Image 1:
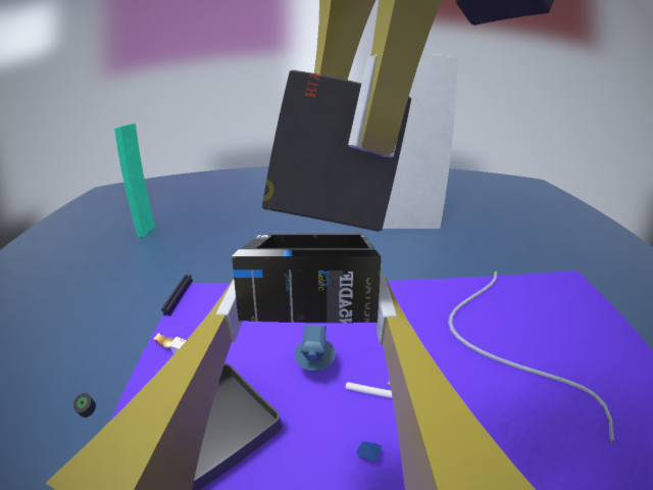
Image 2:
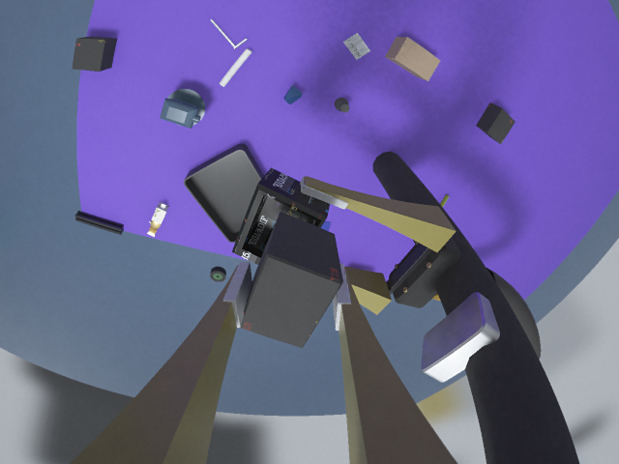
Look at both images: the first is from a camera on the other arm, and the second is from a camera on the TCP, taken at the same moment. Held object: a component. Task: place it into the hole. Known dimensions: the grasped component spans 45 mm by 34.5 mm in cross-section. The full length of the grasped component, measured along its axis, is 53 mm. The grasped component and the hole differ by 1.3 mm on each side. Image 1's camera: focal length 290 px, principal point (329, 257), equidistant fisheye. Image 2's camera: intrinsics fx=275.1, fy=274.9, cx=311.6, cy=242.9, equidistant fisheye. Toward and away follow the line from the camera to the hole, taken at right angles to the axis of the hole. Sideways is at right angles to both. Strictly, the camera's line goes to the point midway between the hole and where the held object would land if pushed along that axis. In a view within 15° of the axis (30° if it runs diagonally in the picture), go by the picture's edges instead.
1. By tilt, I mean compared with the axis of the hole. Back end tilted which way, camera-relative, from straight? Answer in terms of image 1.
Toward the camera.
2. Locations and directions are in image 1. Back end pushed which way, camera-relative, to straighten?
Away from the camera.
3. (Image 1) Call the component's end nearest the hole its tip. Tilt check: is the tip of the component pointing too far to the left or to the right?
left
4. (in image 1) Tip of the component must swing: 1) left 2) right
2
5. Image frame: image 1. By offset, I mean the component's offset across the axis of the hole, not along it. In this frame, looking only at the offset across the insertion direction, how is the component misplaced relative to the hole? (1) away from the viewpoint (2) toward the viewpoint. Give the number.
2
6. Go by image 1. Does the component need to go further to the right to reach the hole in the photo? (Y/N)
N
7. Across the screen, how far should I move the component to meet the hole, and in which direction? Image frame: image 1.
3.3 mm to the left
